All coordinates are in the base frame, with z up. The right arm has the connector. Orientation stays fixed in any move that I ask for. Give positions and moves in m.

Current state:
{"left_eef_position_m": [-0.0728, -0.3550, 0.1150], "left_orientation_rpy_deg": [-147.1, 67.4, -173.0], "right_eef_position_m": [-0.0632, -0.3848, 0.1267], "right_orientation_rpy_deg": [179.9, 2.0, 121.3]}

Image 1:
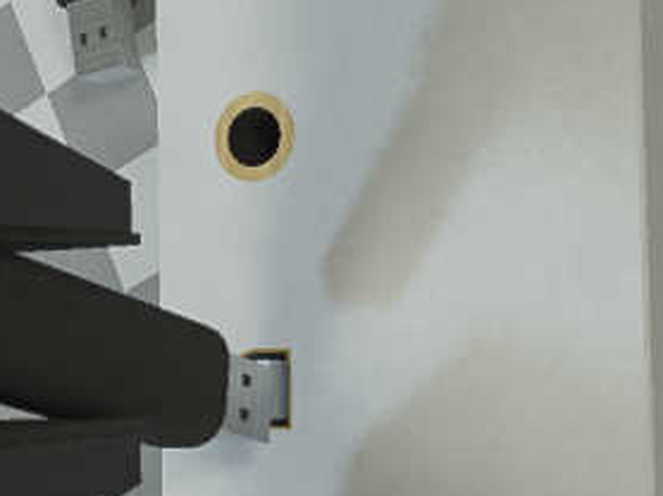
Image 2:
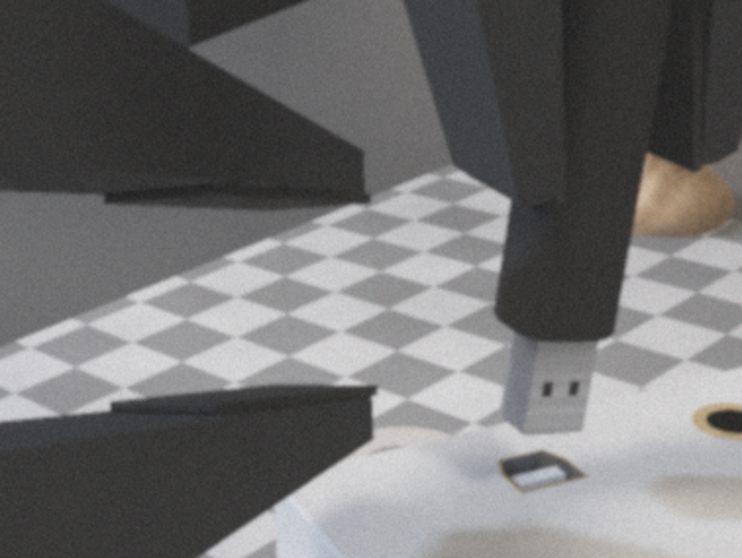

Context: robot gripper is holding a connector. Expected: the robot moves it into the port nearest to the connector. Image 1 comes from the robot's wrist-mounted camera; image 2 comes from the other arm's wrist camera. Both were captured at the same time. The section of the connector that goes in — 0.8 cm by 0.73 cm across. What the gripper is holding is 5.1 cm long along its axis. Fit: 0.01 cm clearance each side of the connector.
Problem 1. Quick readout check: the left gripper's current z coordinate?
0.1150 m
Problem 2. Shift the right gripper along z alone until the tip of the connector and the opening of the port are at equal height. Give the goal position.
[-0.0632, -0.3848, 0.1186]
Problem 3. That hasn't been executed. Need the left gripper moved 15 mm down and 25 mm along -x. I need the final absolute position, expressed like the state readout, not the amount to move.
[-0.0978, -0.3550, 0.1000]
